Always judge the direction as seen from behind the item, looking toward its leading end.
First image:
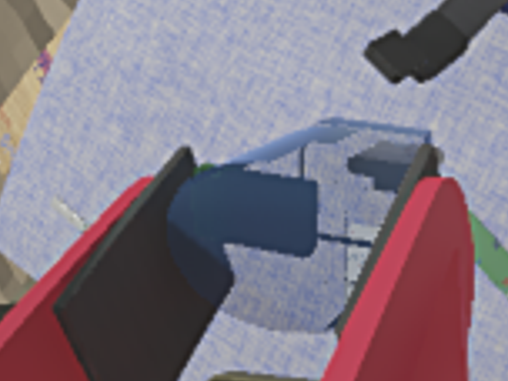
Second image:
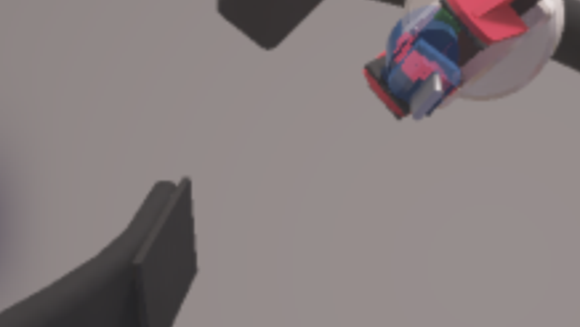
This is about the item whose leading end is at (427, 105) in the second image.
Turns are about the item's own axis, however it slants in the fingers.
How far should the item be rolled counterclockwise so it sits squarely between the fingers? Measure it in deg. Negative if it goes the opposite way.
8.2

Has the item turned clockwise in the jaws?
Yes

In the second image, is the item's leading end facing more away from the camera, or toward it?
Toward
